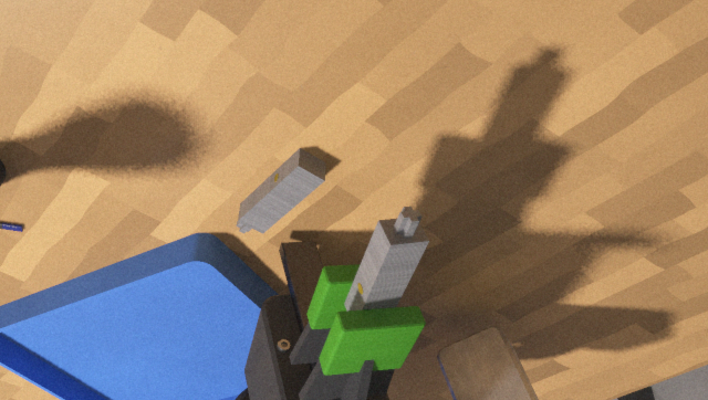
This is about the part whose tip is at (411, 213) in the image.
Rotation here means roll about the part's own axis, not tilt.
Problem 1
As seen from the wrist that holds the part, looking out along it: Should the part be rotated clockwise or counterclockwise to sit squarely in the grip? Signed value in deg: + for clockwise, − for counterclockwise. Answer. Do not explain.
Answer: -4

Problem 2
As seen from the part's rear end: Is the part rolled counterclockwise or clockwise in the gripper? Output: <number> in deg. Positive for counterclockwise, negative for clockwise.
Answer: -4
